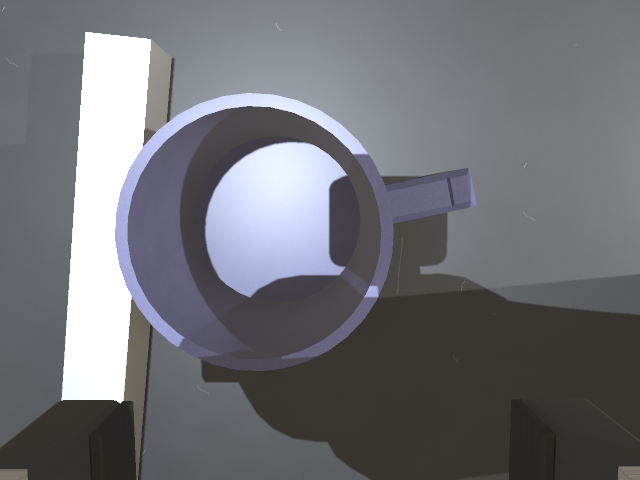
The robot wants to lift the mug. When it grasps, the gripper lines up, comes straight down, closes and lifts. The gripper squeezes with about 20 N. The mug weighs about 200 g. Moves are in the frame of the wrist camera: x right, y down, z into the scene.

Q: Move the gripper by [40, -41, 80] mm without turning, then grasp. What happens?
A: It's held firmly, and lifts cleanly.

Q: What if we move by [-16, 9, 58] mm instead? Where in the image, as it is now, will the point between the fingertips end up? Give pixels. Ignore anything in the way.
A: [271, 404]

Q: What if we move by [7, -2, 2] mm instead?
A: [358, 439]

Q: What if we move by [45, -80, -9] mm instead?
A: [573, 22]
